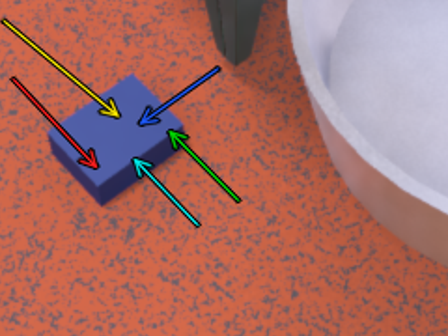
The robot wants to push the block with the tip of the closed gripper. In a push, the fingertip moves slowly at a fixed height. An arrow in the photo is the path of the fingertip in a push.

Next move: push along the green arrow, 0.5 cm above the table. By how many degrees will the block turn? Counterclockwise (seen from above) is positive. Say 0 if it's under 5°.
19
